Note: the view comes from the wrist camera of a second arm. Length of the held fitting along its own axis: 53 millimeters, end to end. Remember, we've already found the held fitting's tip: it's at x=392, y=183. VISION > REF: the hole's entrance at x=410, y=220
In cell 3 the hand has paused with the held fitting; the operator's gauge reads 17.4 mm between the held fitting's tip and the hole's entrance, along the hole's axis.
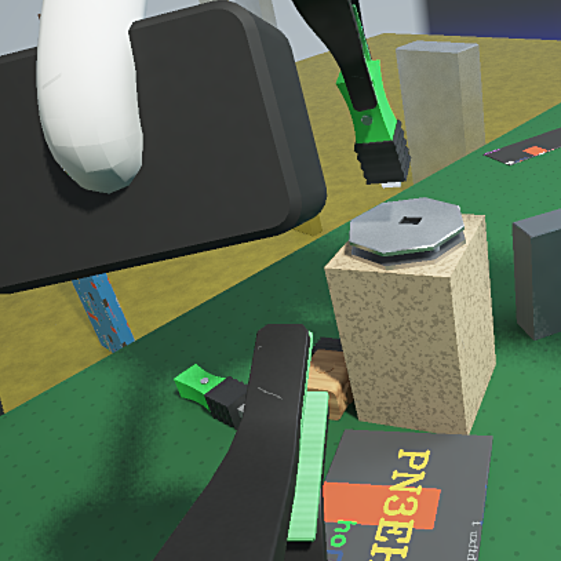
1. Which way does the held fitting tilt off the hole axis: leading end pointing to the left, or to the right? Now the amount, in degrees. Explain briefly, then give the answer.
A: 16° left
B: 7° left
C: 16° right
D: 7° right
Leading end at x=392, y=183
30 mm back along its center line: x=374, y=123
If it were straight, that would be at x=382, y=113
The difference has a component of 9.3 px to the left
At about 2.54 px/mm, that's 9.3 / 2.54 = 3.7 mm
Its top leans asin(3.7 / 30) = 7° that way, so its leading end points to the right
Answer: D
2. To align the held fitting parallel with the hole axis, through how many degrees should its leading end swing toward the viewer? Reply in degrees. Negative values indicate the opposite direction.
16
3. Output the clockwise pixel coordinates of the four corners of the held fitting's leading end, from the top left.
x=384, y=179, x=402, y=178, x=400, y=186, x=382, y=188
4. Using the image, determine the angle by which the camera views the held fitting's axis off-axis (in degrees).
53°
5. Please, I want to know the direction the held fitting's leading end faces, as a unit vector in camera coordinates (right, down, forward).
[0.21, 0.65, 0.73]
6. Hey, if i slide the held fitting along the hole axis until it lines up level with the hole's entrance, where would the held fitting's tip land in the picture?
x=398, y=220
